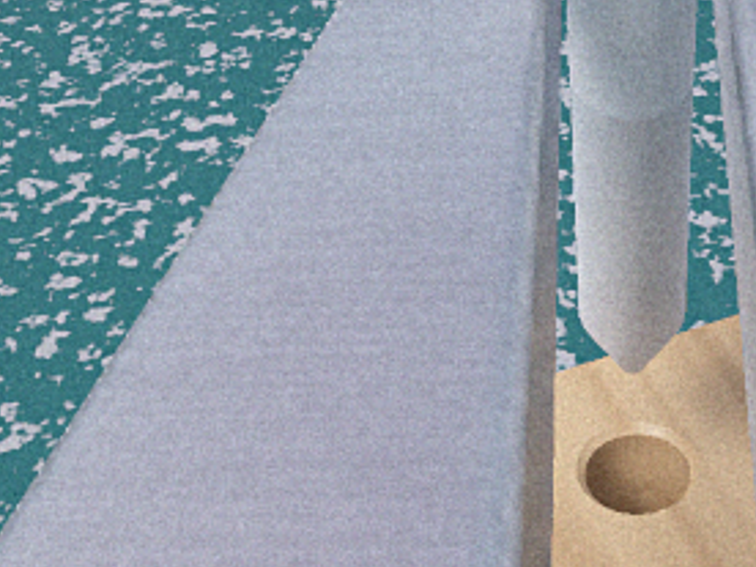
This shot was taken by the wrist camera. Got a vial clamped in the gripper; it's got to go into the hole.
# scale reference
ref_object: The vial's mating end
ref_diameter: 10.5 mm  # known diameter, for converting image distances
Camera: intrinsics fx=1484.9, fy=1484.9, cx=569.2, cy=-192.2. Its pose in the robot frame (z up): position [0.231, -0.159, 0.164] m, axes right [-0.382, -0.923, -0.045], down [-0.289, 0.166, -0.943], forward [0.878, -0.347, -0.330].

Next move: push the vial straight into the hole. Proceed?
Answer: Not yet. Tilt the vial's upper end 17 degrees farther from the camera, pivoting on its tip. Shift the vial 2 mm closer to the camera. Then push it straight in.
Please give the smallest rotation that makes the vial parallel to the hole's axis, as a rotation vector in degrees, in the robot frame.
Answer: [5, 16, 0]
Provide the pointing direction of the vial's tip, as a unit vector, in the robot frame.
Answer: [0.27, -0.09, -0.96]
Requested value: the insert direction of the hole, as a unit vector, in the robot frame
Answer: [0.00, 0.00, -1.00]
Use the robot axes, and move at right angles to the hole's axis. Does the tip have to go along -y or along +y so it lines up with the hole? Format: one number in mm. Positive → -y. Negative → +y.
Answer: -1
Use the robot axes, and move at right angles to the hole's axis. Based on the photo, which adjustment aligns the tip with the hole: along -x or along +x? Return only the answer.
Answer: -x
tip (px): (632, 362)
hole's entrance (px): (637, 466)
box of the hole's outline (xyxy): [584, 428, 690, 507]
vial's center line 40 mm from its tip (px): (631, 88)
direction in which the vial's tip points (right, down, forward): [0.03, 0.81, 0.59]
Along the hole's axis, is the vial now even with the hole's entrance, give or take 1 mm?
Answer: no
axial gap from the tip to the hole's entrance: 12 mm
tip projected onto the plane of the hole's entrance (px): (635, 455)
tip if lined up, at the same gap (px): (633, 373)
